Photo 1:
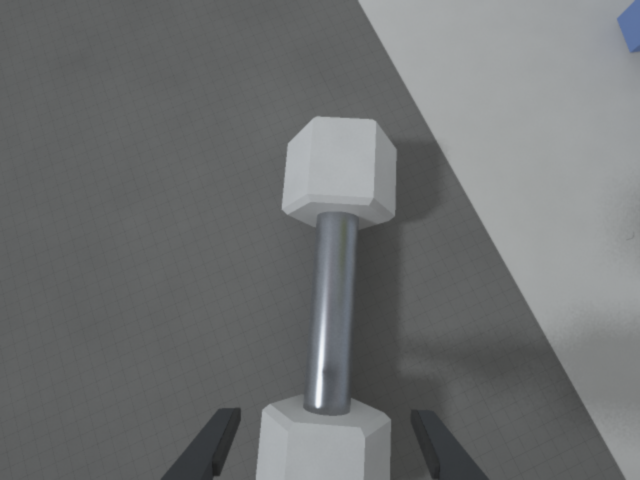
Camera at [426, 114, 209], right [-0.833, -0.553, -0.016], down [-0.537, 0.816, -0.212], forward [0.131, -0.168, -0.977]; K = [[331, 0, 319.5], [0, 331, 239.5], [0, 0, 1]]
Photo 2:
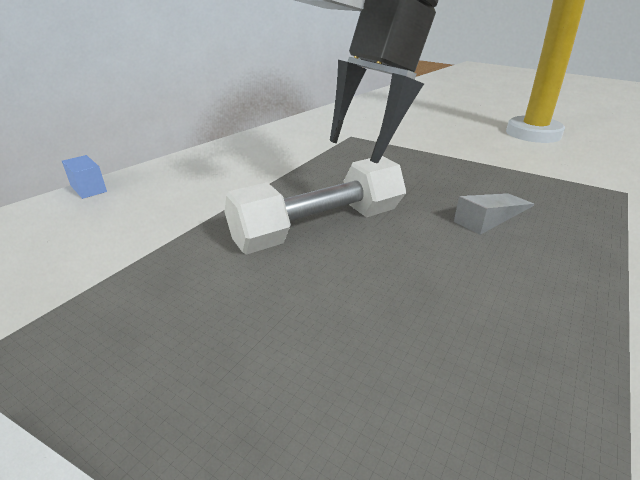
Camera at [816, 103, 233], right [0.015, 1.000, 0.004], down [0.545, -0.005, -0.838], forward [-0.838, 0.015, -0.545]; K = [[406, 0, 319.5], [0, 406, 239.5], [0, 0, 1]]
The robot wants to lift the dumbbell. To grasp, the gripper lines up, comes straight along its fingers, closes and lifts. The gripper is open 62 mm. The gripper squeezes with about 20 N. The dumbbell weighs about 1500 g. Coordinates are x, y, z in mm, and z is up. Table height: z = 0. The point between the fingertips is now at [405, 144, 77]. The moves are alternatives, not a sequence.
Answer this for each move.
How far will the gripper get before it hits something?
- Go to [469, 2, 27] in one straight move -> About 103 mm
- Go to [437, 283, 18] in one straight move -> About 52 mm
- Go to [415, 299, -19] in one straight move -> About 39 mm
